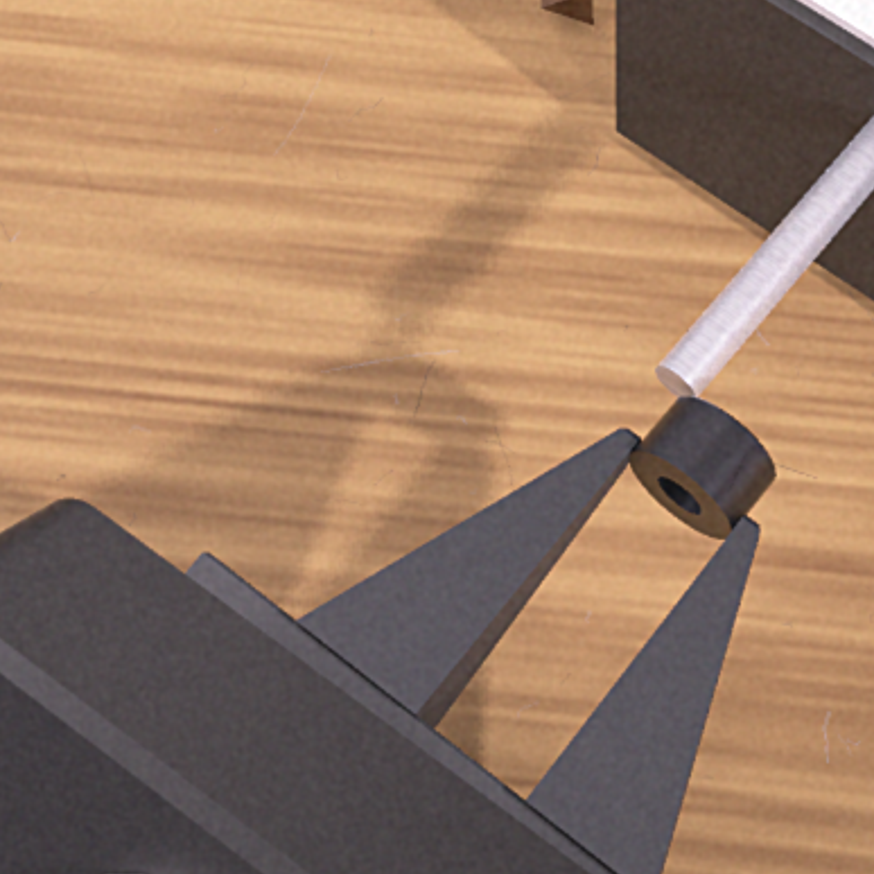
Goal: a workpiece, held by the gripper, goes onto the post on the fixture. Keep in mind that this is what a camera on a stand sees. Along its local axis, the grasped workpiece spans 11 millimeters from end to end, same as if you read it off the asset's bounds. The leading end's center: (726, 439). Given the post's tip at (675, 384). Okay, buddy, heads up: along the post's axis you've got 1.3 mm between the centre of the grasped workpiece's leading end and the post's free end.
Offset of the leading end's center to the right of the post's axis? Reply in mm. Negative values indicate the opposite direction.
11.0
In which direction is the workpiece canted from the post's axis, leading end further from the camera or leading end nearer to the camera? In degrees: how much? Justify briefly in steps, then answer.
If it were straight, the workpiece would be seen about 69° from end-on
It's seen about 70° from end-on
Its rear end leans 70 - 69 = 1° further from the camera, so its leading end points nearer to the camera
Answer: Nearer, 1°
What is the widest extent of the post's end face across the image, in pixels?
51 px
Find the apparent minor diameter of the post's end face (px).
19 px
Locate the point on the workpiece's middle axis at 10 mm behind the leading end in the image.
(685, 488)
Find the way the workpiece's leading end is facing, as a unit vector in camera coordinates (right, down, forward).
[0.60, -0.68, 0.42]
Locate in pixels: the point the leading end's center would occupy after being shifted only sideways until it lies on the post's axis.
(670, 390)
